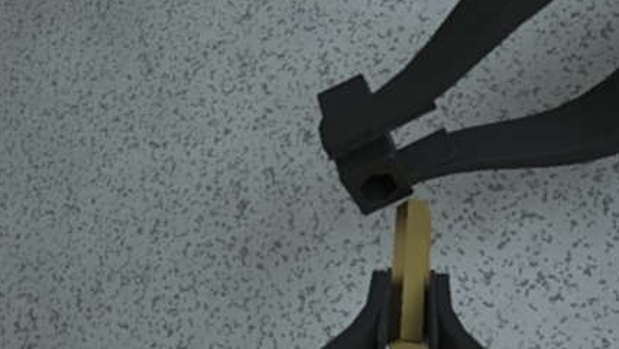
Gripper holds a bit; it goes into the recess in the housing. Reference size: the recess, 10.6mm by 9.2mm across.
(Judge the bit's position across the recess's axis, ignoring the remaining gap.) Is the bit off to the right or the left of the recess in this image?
The right
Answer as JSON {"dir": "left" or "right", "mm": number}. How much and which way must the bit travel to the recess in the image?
{"dir": "left", "mm": 7.0}
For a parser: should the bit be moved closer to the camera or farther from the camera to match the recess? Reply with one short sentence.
It should be moved closer to the camera.
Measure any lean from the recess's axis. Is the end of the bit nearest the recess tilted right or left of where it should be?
right
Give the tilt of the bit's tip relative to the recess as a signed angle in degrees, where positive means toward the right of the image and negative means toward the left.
+18°
